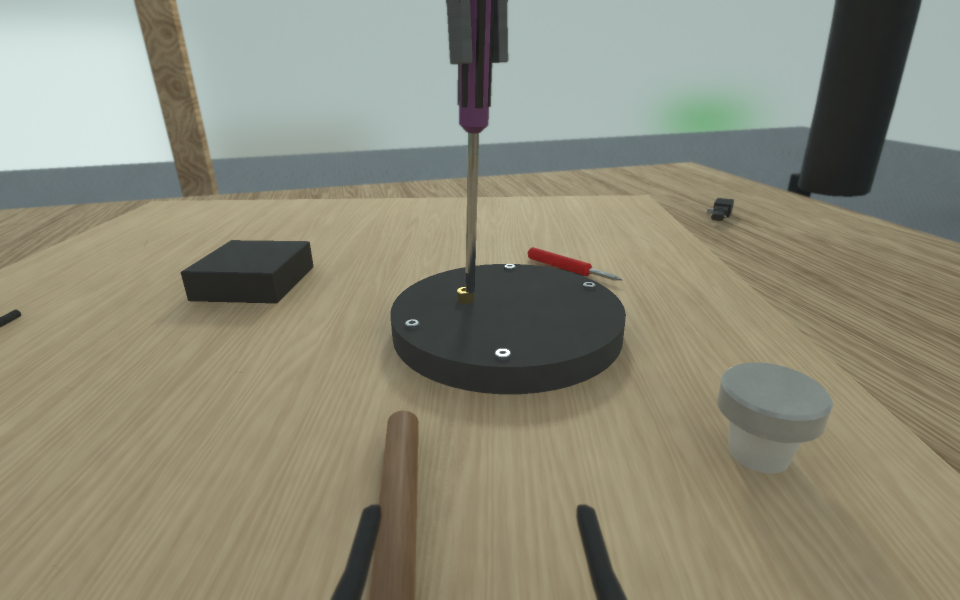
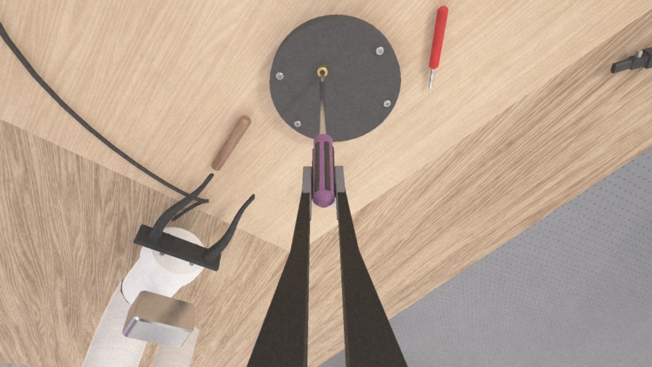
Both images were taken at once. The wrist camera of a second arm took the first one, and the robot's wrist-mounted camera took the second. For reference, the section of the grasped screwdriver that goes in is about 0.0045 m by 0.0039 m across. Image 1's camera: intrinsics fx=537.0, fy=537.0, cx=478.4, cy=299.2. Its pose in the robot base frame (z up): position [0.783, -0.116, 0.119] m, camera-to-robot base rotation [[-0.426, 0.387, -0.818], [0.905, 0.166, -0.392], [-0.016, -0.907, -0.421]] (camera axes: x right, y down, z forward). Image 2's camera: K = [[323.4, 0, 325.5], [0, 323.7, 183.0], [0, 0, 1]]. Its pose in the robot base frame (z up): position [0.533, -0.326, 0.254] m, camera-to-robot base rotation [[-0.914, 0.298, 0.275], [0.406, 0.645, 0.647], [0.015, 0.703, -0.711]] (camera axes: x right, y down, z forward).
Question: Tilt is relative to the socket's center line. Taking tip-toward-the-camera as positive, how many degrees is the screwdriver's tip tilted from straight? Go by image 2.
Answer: 4 degrees
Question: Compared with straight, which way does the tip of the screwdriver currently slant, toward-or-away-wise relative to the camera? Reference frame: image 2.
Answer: Toward the camera
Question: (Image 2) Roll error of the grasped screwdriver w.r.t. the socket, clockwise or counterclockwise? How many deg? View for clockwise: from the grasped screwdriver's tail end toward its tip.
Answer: Can't tell exactly from this view: somewhere between 36° clockwise and 1° clockwise. A closer look or another angle would help.
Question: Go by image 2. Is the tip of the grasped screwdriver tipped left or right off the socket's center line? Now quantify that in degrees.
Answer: 0°
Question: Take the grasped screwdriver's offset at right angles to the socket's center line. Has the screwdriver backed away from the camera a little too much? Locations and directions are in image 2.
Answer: Yes
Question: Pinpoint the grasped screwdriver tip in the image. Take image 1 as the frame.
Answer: (470, 291)
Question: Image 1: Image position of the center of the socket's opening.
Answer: (465, 289)
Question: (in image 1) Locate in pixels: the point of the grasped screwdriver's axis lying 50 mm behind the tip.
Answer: (472, 185)
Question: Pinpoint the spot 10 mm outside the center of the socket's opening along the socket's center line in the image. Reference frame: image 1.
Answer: (464, 270)
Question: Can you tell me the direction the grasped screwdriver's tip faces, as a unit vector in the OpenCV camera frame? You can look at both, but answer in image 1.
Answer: [-0.03, 0.88, 0.47]
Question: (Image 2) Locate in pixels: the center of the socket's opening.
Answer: (322, 72)
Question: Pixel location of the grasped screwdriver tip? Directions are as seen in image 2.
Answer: (322, 77)
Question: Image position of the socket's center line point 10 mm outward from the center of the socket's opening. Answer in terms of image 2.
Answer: (322, 79)
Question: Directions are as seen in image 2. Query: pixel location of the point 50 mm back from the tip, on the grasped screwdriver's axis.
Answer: (322, 116)
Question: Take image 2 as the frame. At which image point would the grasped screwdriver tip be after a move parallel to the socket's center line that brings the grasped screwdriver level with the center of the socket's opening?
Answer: (322, 76)
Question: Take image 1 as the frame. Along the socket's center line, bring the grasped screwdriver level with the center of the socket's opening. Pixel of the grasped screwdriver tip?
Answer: (470, 291)
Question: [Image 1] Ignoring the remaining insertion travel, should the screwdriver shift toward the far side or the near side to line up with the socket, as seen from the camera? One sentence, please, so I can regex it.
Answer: It should shift toward the far side.
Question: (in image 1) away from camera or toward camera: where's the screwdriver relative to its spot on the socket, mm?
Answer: toward camera, 2.5 mm
